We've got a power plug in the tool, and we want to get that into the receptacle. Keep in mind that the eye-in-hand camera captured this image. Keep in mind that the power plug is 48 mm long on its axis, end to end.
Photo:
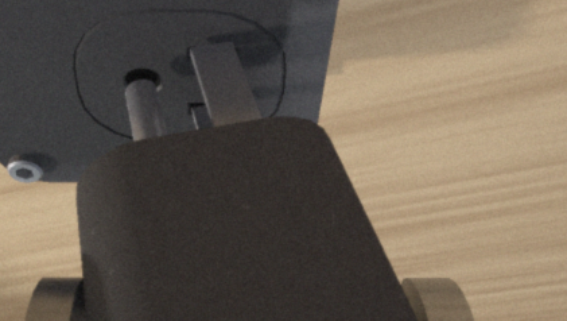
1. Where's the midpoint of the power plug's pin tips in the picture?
(178, 82)
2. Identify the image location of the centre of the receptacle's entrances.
(179, 82)
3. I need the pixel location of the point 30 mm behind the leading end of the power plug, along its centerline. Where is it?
(226, 256)
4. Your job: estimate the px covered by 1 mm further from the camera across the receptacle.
4.3
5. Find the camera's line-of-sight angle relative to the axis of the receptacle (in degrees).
48°
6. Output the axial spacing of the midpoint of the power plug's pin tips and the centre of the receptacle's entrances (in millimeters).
2 mm
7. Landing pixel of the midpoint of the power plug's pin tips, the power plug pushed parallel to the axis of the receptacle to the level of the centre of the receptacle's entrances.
(178, 71)
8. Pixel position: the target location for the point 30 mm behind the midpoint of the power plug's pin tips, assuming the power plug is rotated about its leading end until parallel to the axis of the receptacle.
(169, 268)
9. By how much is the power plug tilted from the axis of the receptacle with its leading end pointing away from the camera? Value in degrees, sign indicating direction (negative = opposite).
4
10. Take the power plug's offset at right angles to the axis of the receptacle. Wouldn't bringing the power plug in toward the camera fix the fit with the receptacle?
No
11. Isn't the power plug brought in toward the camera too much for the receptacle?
Yes
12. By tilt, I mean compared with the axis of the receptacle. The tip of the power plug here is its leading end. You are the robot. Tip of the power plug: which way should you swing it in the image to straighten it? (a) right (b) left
a
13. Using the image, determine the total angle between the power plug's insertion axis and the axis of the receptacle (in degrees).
13°
